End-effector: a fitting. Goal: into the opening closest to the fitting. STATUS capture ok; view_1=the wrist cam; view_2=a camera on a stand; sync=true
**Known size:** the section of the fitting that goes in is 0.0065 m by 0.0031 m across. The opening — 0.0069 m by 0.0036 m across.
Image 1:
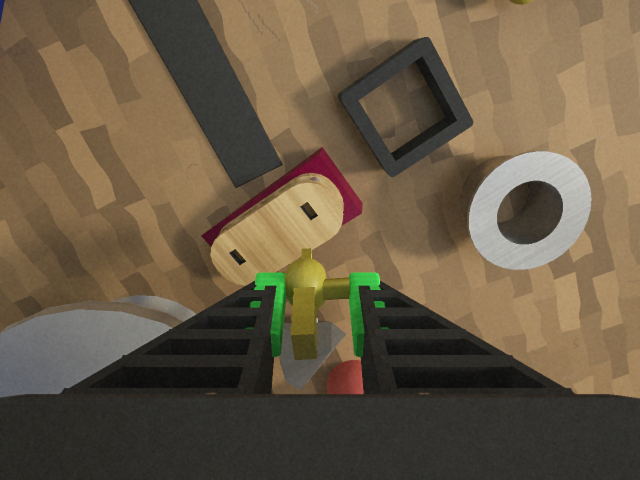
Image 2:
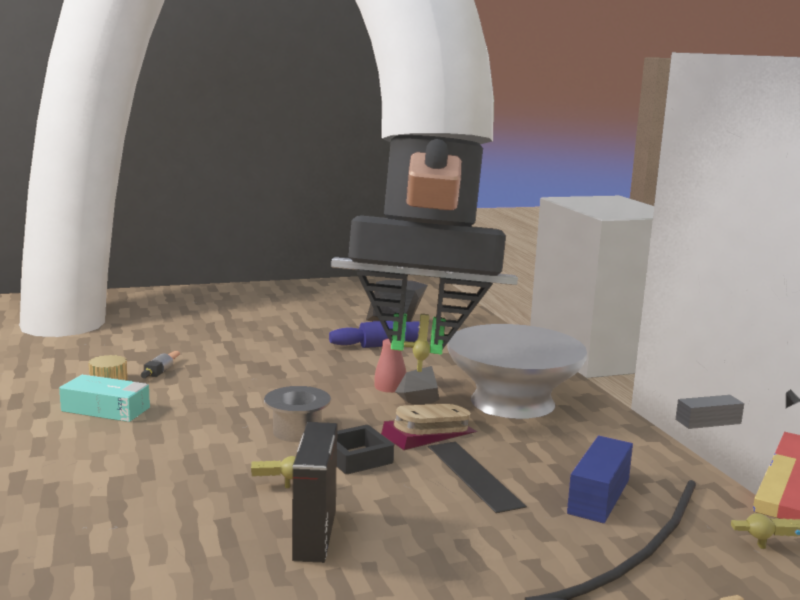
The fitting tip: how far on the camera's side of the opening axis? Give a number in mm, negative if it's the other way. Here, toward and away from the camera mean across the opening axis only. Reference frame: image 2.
-3.4
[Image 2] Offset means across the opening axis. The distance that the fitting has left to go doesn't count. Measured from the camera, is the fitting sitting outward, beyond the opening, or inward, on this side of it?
Outward
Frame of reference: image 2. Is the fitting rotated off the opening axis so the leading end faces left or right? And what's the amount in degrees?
right, 4°
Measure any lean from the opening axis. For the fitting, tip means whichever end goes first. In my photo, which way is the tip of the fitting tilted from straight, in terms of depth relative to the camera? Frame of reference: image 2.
Toward the camera
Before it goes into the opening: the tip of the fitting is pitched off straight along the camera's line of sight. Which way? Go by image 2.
Toward the lens
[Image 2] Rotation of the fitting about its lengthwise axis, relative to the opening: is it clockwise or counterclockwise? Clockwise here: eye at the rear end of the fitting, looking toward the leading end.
clockwise
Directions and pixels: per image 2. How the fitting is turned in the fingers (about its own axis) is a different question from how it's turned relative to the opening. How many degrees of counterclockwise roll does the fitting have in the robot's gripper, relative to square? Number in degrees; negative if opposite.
+5
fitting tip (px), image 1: [307, 256]
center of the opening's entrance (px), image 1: [309, 211]
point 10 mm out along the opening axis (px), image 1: [306, 221]
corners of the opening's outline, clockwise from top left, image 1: [300, 206], [307, 202], [317, 215], [310, 220]
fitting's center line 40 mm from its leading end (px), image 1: [304, 343]
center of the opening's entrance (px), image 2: [414, 412]
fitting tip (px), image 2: [419, 371]
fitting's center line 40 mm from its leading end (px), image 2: [424, 316]
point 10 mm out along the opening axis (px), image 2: [417, 399]
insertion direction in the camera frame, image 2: [-0.17, 0.97, 0.19]
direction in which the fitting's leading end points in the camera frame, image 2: [-0.10, 0.99, 0.11]
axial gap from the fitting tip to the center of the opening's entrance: 30.2 mm
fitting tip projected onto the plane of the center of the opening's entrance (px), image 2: [412, 410]
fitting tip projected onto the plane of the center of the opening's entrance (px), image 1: [314, 219]
